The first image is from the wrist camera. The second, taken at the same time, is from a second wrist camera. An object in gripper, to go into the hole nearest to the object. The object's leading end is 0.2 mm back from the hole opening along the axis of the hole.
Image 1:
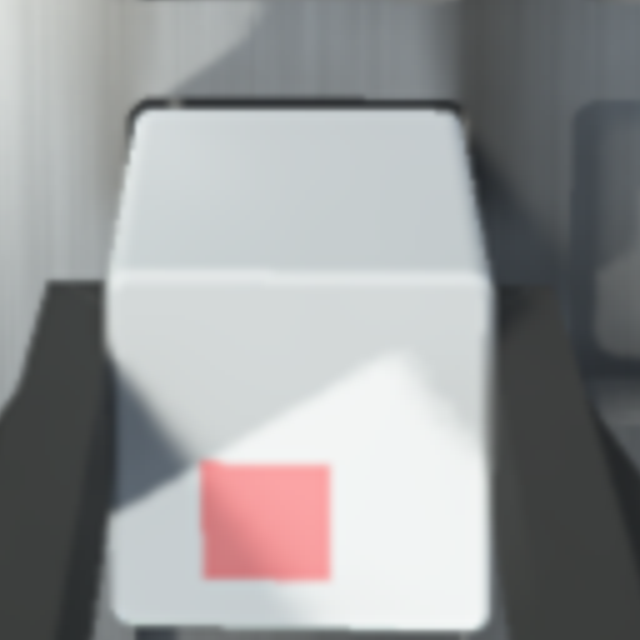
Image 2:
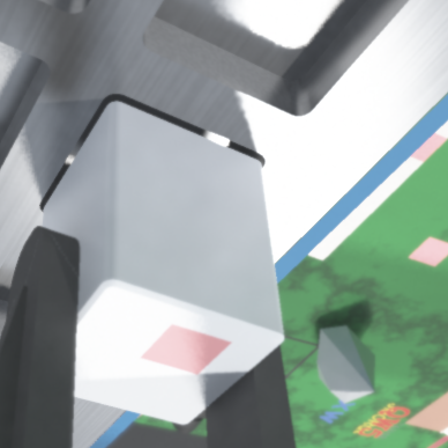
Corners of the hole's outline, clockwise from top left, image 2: (109, 88), (271, 158), (181, 261), (35, 210)

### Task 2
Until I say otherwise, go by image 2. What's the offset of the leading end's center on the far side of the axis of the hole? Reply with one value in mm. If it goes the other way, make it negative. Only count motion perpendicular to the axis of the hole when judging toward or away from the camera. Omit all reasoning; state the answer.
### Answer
0.0
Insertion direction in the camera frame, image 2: [-0.02, -0.80, 0.60]
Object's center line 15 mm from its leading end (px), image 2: (151, 280)

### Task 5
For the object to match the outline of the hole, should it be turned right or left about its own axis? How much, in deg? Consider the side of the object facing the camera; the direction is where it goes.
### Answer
0.0°

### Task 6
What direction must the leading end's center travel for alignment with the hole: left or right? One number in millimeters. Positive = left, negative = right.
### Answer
0.0
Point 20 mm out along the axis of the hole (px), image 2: (151, 315)
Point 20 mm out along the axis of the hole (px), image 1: (299, 402)
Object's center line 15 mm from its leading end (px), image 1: (299, 364)
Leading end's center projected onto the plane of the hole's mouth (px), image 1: (298, 260)
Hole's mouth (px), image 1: (298, 260)
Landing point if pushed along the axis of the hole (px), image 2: (149, 185)
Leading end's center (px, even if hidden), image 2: (149, 186)

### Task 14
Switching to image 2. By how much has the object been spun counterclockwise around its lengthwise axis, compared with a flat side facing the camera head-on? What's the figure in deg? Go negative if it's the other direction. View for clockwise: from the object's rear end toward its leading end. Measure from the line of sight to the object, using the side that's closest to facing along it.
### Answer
-28.8
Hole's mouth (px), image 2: (149, 185)
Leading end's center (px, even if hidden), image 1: (298, 261)
